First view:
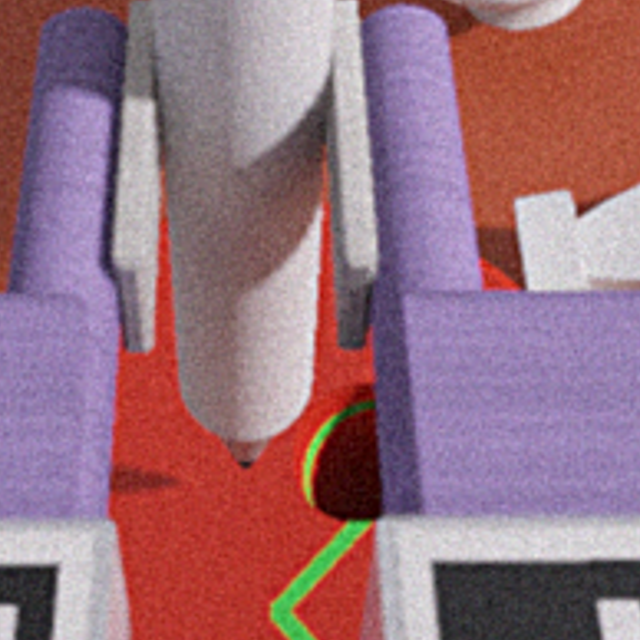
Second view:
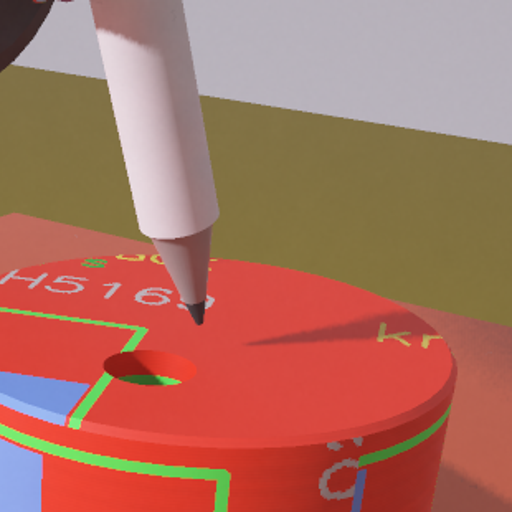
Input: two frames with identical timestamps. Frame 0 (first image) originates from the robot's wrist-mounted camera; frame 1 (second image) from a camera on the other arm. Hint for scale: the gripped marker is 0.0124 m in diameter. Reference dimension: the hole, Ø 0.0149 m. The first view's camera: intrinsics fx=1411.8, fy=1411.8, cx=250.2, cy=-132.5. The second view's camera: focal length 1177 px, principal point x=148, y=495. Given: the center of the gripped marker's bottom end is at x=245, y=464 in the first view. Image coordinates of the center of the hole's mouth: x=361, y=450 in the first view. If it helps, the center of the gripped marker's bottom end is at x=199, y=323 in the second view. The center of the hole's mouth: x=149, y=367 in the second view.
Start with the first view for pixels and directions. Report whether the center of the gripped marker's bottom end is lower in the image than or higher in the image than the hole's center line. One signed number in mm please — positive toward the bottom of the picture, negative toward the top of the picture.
2.0
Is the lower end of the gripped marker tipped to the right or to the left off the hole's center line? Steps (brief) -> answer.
Lower end at x=245, y=464
50 mm back along its center line: x=244, y=179
If it were straight, that would be at x=54, y=192
The difference has a component of 182.3 px to the right
At about 12.07 px/mm, that's 182.3 / 12.07 = 15.1 mm
Its upper end leans asin(15.1 / 50) = 18° that way, so its lower end points to the left
So: Left
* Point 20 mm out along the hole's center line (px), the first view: x=308, y=357
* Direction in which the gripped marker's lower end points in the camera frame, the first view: [0.00, 0.73, 0.68]
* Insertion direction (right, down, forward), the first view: [0.30, 0.70, 0.64]
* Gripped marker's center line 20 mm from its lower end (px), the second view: x=177, y=210
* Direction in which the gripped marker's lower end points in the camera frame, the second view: [0.20, 0.77, 0.60]
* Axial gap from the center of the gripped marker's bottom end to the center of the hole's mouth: 4.9 mm
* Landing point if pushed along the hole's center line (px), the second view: x=197, y=351
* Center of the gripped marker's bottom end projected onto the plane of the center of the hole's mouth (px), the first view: x=259, y=484
